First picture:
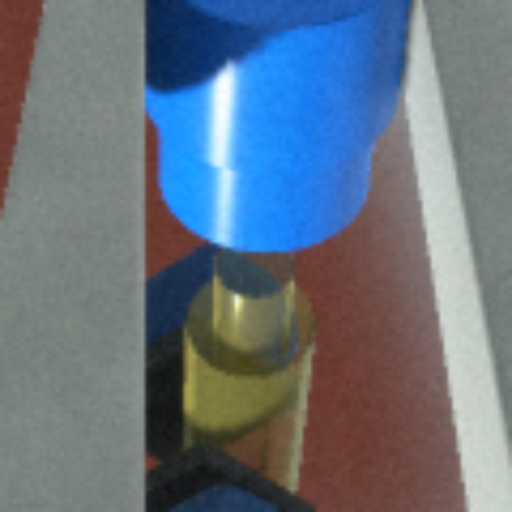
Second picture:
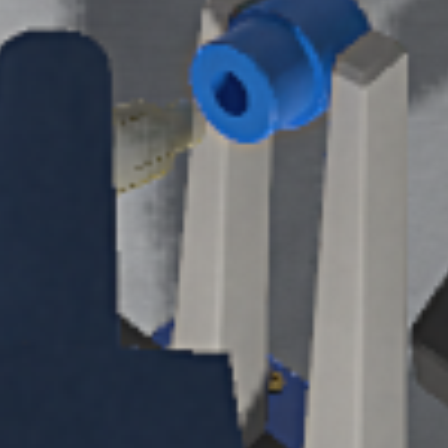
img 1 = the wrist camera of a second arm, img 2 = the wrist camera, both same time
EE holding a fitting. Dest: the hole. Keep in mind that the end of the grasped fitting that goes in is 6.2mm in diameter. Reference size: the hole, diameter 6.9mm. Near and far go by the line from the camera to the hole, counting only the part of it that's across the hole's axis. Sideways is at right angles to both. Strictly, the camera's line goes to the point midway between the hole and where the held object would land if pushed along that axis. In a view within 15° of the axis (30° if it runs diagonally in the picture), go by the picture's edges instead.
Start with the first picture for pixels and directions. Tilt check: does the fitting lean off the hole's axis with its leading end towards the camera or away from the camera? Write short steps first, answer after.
Leading end at [255, 266]
30 mm back along its center line: [242, 444]
If it were straight, that would be at [239, 494]
The difference has a component of 46.3 px away from the camera
At about 8.98 px/mm, that's 46.3 / 8.98 = 5.2 mm
Its rear end leans asin(5.2 / 30) = 10° that way, so its leading end points towards the camera
Answer: towards
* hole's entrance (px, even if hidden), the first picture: [264, 180]
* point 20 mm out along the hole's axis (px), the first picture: [252, 350]
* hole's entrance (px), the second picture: [229, 93]
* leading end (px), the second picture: [189, 122]
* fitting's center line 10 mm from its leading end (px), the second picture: [141, 140]
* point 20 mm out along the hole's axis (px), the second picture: [134, 151]
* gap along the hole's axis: 9.1 mm
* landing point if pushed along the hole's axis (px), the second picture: [231, 96]
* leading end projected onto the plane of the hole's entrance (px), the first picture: [260, 184]
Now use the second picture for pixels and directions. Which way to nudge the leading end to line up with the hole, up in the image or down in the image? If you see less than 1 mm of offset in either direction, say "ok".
ok
